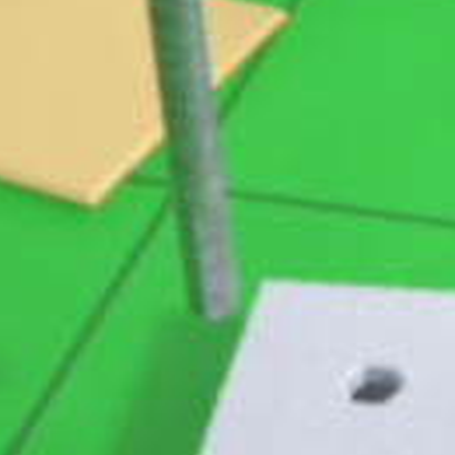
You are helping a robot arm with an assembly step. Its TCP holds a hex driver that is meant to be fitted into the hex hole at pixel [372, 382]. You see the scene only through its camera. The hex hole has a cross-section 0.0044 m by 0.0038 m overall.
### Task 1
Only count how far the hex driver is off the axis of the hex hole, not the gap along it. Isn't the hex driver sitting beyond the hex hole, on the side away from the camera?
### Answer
Yes
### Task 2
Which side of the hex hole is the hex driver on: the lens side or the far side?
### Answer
the far side
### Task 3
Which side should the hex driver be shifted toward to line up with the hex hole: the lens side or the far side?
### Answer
the lens side
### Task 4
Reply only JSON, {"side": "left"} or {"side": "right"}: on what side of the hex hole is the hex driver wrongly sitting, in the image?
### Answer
{"side": "left"}
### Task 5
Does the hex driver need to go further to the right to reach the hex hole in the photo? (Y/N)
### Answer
Y
